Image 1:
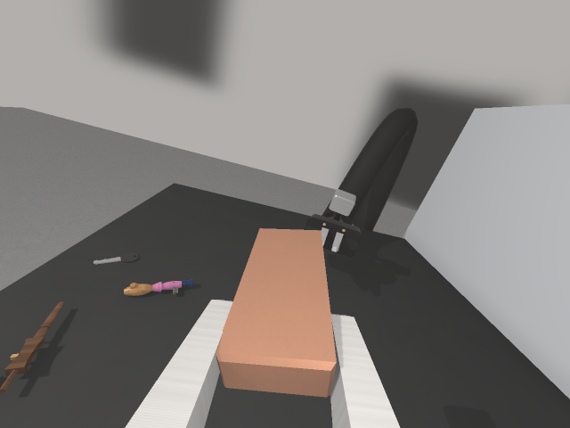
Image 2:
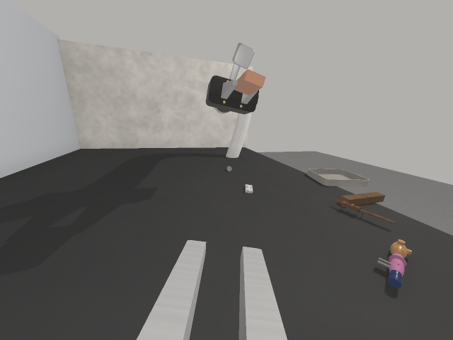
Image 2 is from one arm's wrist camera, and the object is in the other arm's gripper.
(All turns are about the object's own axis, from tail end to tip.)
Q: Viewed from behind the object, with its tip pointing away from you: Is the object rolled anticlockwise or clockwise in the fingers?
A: Anticlockwise

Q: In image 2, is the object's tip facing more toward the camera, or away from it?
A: Toward
